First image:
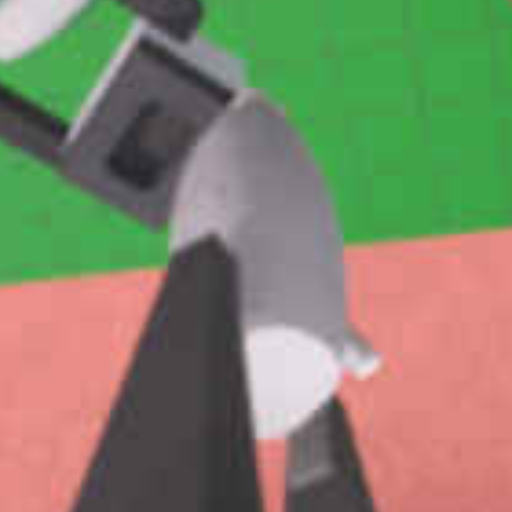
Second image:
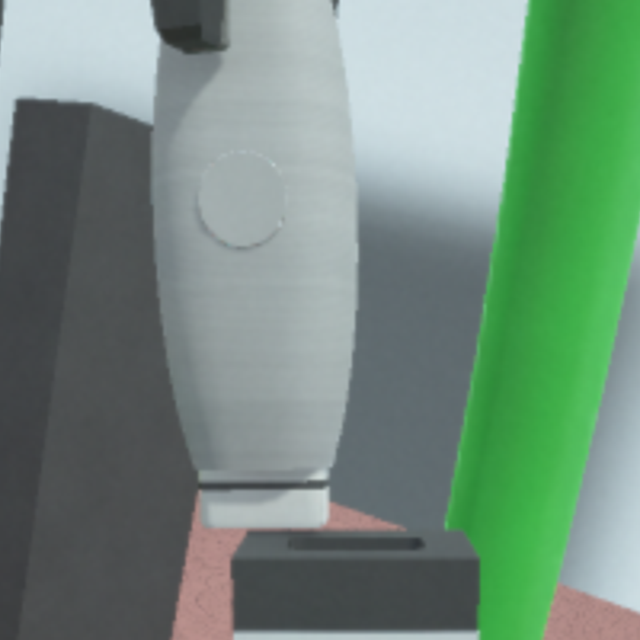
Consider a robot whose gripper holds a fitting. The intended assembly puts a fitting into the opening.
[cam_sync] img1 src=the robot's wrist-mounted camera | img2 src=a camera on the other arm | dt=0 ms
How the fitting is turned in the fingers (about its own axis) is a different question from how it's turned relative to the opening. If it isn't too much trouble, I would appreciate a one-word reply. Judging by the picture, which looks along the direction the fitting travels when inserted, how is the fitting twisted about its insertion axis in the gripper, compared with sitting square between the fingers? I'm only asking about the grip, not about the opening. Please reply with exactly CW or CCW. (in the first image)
CCW

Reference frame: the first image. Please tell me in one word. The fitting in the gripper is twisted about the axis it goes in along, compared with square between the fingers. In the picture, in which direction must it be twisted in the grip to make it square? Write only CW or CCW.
CW

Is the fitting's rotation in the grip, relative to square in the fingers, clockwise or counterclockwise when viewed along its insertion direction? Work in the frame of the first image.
Counterclockwise

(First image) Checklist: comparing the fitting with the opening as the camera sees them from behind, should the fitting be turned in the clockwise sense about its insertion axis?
No

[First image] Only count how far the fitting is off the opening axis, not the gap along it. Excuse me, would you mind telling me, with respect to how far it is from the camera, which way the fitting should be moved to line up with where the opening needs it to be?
Farther from the camera

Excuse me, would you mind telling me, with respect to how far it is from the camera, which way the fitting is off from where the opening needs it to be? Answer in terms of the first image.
Too near the camera

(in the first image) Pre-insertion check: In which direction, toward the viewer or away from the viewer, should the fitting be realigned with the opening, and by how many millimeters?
Away from the viewer, 5.3 mm

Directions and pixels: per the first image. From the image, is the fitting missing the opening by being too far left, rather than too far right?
No

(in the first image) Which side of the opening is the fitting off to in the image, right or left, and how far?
Right, 15.5 mm

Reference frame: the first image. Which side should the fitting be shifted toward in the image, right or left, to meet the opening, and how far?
Left, 15.5 mm

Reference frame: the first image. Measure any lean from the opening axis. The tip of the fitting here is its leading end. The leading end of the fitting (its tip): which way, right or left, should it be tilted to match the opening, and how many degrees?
Right, 3°

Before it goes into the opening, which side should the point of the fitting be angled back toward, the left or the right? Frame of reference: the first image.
It should be angled back toward the right.

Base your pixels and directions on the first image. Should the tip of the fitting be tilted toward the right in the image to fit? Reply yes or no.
yes
